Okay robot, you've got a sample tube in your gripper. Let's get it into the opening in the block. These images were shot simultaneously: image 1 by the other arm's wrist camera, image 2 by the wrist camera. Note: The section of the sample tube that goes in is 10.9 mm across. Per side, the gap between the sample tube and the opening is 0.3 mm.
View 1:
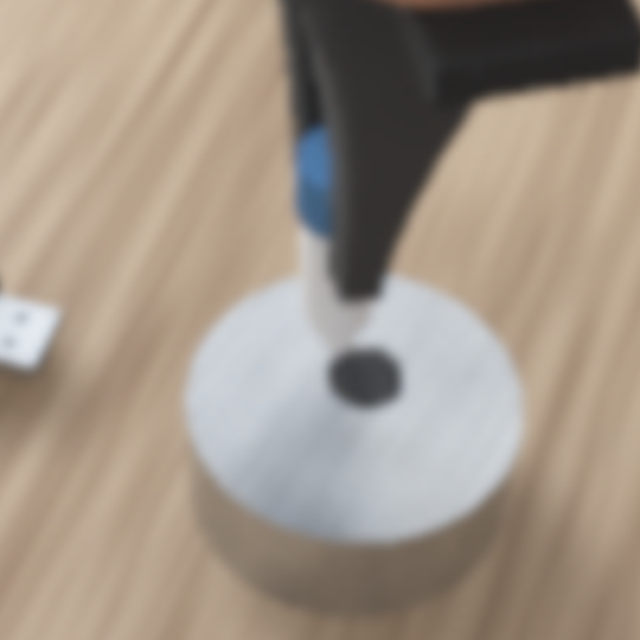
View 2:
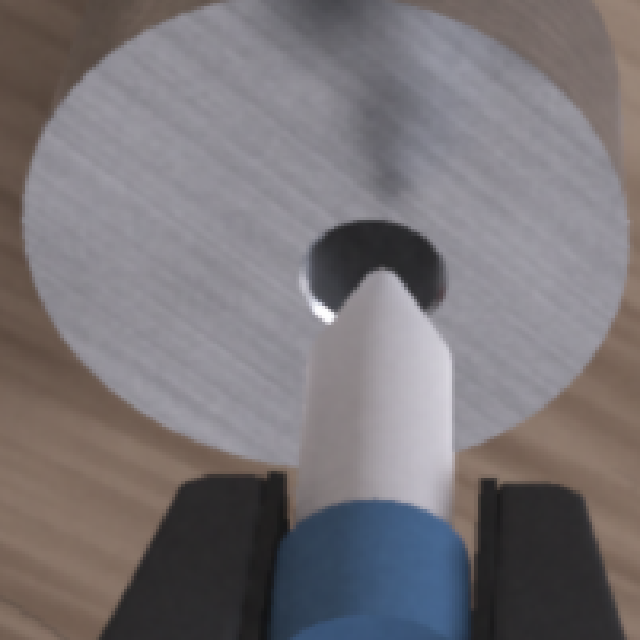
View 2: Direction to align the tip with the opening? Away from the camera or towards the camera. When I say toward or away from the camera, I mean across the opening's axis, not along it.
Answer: away
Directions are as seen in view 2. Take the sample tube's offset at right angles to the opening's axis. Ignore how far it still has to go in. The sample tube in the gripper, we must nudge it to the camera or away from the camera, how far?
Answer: Away from the camera, 4.9 mm.
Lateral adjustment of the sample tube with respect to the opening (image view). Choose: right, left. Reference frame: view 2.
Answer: Left
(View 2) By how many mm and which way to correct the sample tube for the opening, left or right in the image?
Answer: 0.7 mm left
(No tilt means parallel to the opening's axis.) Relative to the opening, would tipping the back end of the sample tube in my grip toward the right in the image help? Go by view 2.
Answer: No
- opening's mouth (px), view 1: (366, 376)
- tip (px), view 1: (335, 349)
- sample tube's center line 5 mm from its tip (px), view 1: (336, 327)
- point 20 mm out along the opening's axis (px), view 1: (374, 291)
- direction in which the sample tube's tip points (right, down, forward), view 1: [0.02, 0.66, 0.75]
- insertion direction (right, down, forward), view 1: [0.01, 0.62, 0.78]
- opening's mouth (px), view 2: (373, 278)
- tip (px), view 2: (381, 283)
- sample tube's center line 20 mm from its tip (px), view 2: (376, 465)
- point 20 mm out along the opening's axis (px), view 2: (355, 450)
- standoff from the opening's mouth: 6.4 mm
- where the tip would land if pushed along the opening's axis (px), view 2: (386, 232)
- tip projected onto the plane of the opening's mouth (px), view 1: (333, 375)
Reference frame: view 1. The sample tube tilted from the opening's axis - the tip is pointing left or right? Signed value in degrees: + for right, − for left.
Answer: +1
